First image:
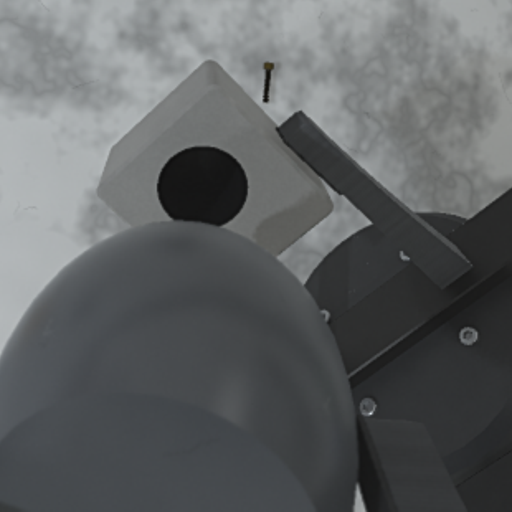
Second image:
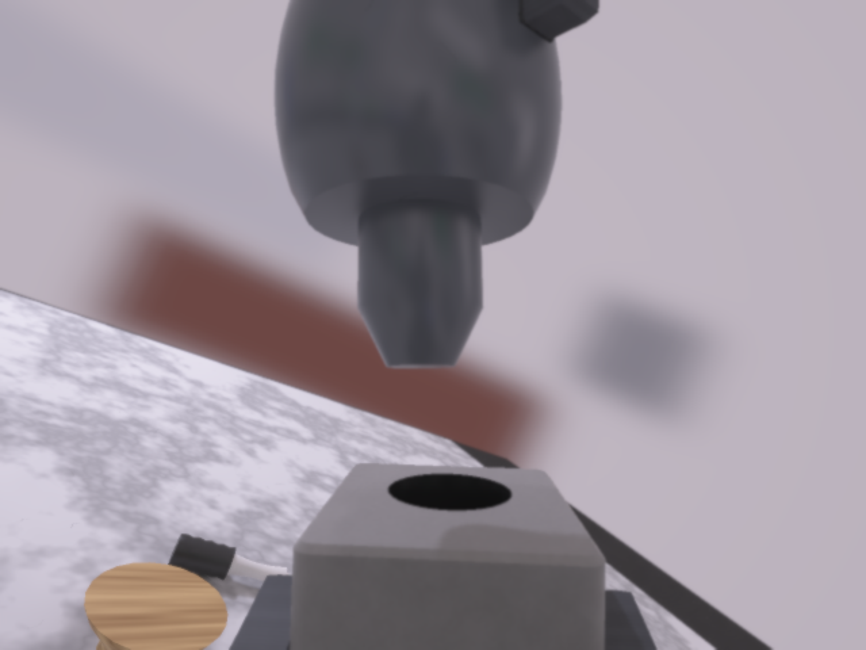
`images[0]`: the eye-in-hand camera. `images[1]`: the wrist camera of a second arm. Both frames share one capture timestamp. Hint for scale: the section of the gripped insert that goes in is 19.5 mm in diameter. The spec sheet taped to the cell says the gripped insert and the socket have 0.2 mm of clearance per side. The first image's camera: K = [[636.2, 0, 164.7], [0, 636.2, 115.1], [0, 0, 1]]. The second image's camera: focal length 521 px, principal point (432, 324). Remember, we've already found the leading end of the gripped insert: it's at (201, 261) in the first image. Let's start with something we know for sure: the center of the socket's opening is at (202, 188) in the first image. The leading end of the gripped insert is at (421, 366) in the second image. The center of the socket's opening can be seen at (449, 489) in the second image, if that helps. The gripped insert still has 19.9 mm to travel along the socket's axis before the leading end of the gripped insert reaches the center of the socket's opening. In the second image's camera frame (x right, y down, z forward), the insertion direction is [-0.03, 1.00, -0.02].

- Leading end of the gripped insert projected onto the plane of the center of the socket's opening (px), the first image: (199, 215)
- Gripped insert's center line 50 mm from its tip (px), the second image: (418, 64)
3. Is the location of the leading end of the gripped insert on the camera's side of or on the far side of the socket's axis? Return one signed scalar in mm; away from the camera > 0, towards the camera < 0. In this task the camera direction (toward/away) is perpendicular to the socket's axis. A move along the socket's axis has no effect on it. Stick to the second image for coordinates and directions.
-4.2
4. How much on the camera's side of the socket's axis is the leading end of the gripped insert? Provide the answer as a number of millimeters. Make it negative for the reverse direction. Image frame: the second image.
4.2
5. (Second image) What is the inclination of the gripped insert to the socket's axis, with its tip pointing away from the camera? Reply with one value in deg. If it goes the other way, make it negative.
-7
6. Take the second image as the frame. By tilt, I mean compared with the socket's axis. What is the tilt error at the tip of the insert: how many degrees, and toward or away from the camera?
7° toward the camera
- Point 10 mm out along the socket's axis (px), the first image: (203, 208)
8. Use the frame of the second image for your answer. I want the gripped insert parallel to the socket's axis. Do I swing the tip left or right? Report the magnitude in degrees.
Left, 2 deg
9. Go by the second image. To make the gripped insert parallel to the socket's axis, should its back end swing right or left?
Right
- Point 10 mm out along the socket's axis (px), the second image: (451, 427)
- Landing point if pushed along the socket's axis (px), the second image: (417, 497)
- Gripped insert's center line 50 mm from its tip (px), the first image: (161, 459)
